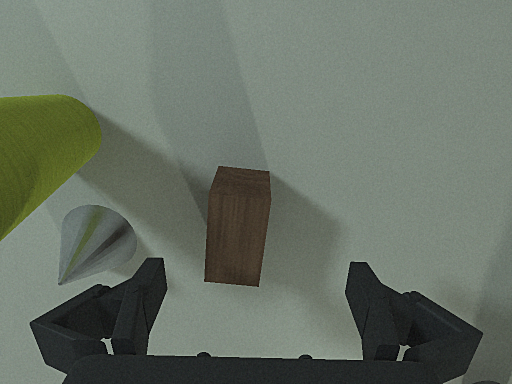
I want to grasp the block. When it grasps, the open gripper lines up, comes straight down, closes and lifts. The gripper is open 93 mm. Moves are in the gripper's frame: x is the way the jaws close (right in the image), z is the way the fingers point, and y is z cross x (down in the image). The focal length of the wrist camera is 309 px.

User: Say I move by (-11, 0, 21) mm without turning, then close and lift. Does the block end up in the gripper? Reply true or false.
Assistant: false
